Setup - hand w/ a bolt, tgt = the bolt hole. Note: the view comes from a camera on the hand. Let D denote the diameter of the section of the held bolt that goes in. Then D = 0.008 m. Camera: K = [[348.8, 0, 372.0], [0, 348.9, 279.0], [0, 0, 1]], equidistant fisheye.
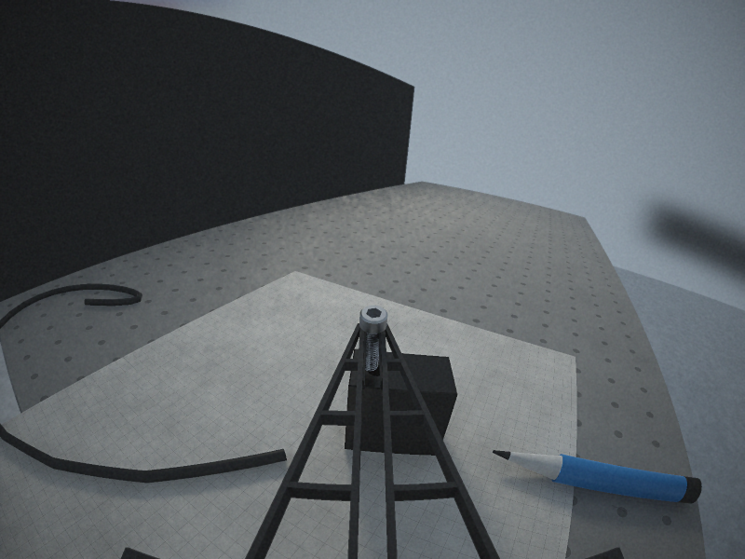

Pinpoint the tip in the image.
[369, 365]
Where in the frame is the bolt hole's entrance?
[376, 370]
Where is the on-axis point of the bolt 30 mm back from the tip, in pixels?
[373, 322]
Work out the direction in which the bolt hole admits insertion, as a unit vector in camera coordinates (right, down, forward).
[-0.09, 0.91, 0.40]
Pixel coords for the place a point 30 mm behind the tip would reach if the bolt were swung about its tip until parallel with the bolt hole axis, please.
[375, 314]
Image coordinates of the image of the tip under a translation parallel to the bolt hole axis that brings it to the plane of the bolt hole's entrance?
[369, 371]
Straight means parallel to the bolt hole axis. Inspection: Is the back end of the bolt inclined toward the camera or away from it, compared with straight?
The back end is inclined 11.5° toward the camera.
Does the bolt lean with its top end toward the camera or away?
toward
